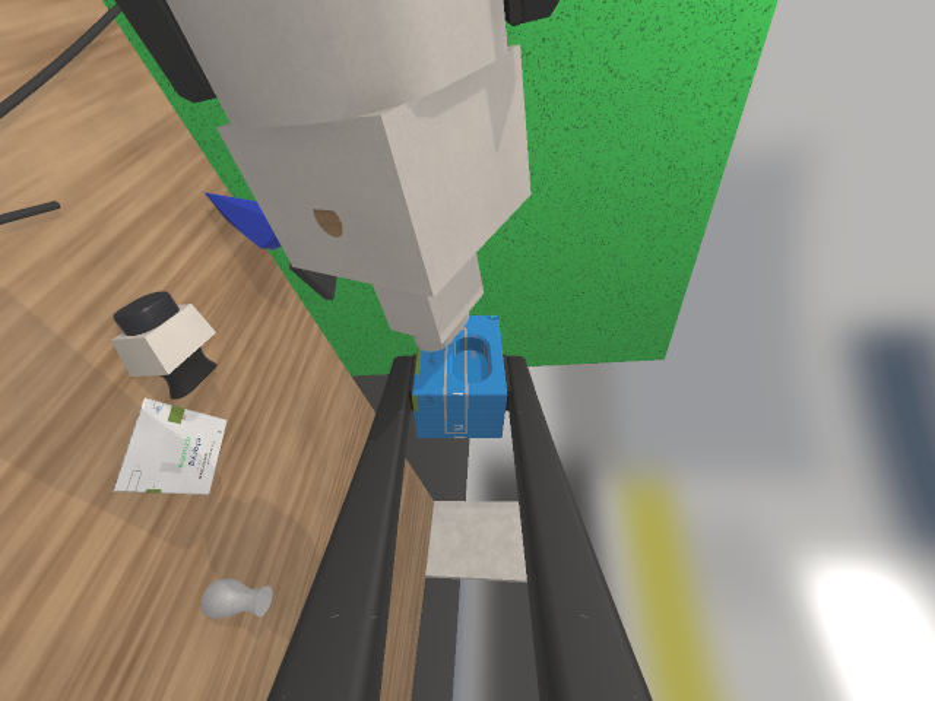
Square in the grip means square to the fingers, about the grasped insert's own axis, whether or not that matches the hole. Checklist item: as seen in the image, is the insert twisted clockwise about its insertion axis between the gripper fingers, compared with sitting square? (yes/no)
Yes

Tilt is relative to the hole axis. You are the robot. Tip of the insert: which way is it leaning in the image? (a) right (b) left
a

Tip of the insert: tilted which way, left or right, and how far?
11° to the right

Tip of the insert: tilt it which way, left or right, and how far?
11° to the left

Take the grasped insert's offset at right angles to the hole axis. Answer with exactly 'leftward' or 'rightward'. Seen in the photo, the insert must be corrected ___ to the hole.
rightward

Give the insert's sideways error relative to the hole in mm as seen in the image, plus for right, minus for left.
-9 mm

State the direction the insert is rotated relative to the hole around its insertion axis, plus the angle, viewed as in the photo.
clockwise, 31°

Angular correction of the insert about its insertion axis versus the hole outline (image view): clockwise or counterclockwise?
counterclockwise

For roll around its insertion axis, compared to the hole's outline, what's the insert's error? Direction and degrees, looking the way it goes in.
Clockwise 31°
